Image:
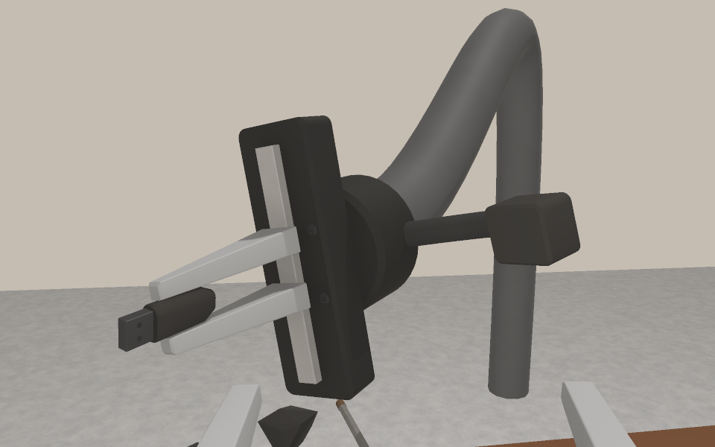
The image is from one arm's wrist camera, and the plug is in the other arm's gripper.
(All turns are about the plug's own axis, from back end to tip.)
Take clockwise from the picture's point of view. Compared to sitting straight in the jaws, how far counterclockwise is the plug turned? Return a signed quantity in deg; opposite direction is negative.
-17.7
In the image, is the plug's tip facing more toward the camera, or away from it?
toward
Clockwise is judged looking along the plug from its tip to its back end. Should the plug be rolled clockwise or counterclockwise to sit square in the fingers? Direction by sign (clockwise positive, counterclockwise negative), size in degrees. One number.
-17.7
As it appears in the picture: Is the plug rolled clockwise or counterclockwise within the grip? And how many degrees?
clockwise, 17.7 deg
